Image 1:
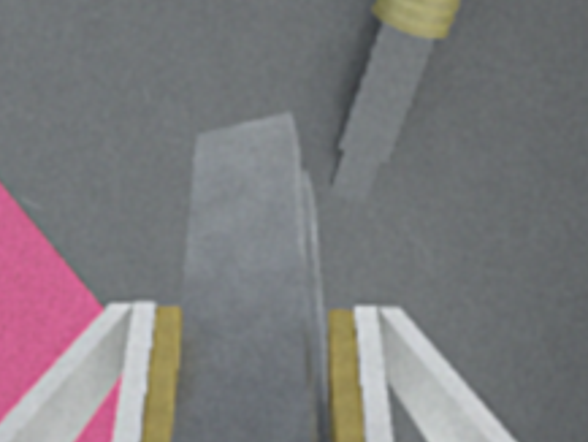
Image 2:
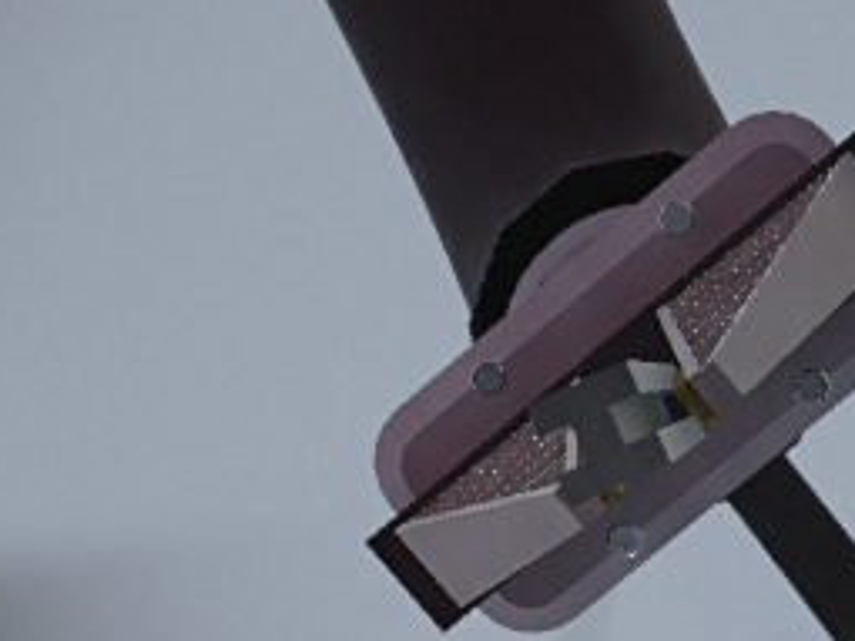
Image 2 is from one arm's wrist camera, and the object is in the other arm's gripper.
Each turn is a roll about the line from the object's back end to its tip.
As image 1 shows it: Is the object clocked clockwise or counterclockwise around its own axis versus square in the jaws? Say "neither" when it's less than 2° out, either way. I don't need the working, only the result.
counterclockwise
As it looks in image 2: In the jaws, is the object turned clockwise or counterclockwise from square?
clockwise
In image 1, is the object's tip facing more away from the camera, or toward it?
away
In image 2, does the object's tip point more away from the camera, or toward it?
toward
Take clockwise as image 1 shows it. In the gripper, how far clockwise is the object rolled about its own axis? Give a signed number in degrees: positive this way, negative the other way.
-15
